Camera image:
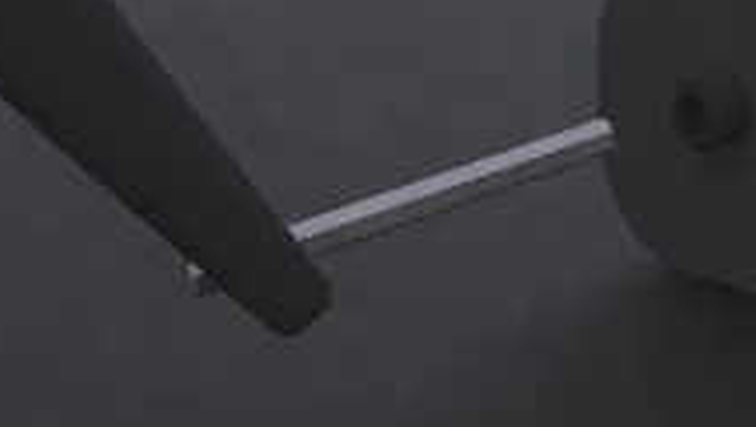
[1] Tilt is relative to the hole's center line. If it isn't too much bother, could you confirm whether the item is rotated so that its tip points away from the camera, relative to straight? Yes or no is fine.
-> No
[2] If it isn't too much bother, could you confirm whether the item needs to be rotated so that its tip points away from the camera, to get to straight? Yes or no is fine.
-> Yes
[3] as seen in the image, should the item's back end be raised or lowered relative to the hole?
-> it should be raised.
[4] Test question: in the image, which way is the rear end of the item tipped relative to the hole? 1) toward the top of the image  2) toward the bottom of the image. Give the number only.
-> 2
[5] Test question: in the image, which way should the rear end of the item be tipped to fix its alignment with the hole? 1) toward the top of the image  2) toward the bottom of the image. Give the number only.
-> 1
